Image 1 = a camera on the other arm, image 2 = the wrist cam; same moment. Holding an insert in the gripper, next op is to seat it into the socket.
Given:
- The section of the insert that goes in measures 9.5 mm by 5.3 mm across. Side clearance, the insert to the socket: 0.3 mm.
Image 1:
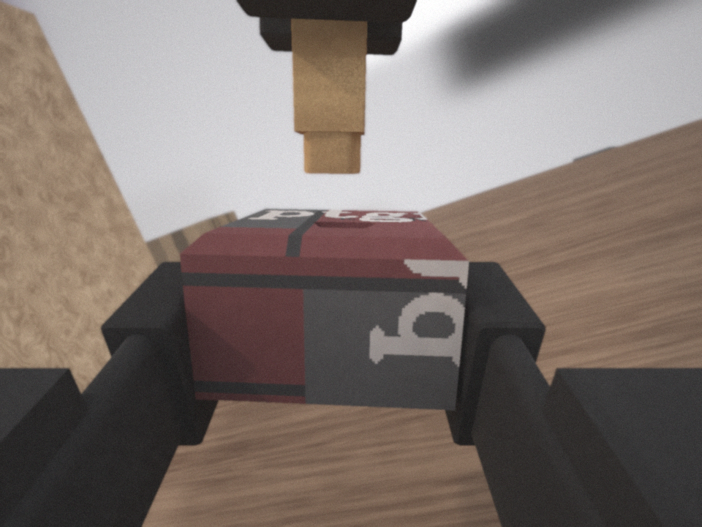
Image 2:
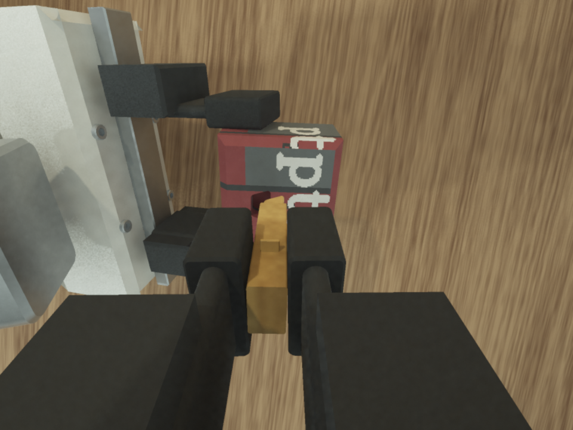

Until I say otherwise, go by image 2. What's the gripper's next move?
Shift the insert 4 mm to the left and 3 mm away from the viewer. Then slide it straight in.
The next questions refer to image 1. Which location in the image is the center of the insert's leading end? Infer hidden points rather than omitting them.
(331, 173)
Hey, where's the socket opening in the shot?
(344, 224)
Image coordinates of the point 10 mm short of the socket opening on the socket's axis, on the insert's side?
(344, 158)
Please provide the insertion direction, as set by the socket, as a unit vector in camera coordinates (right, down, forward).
[-0.01, 0.97, 0.25]
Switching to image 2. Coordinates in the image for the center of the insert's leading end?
(273, 210)
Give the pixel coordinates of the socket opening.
(260, 206)
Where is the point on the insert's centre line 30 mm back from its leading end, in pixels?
(268, 282)
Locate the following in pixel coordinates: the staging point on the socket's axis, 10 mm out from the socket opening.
(258, 222)
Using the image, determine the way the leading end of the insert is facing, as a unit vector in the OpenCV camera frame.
[-0.01, -0.47, 0.89]
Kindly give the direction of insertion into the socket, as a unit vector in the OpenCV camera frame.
[-0.01, -0.47, 0.89]
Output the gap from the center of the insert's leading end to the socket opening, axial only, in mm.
8 mm
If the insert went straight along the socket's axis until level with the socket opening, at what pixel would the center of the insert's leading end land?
(274, 199)
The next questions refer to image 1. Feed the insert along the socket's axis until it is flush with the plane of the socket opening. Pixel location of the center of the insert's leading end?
(331, 220)
